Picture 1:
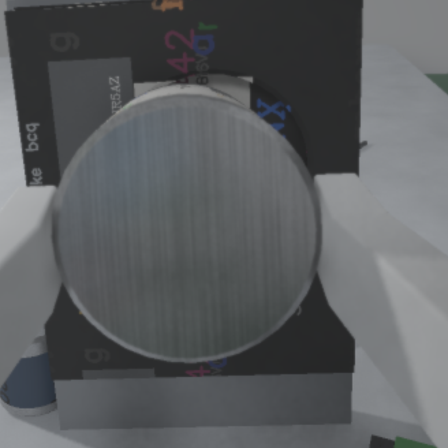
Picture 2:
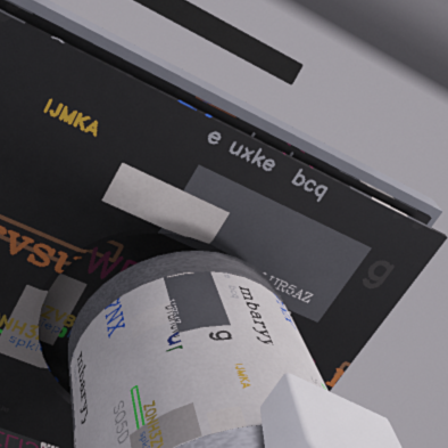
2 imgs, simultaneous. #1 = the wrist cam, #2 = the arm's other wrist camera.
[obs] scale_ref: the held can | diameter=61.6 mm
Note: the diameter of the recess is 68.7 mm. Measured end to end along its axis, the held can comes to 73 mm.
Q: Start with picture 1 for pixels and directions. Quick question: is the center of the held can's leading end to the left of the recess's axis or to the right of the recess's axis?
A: Left

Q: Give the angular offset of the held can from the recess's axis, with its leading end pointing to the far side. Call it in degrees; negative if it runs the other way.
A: 10.1

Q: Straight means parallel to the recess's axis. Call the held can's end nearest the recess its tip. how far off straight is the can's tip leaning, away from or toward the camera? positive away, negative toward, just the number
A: +10.1°

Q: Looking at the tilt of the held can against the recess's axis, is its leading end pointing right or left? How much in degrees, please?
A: Left, 0.9°

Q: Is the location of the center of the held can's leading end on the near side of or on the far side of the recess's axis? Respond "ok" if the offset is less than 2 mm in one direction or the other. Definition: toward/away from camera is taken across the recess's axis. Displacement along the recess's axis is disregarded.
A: Near side

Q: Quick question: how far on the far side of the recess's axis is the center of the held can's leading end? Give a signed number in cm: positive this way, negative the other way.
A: -0.27
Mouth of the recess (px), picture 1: (210, 168)
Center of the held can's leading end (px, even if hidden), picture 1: (184, 173)
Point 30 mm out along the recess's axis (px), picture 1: (214, 202)
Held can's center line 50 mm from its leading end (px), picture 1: (185, 209)
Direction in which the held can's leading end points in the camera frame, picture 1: [0.04, -0.09, 1.00]
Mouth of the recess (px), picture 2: (154, 335)
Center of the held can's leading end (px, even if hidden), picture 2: (178, 336)
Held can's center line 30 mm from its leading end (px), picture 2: (202, 421)
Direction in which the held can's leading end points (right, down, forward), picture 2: [-0.22, -0.48, 0.85]
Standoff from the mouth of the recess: 0.99 cm
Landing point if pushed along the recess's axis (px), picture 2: (177, 315)
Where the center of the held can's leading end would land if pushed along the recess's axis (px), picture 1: (184, 163)
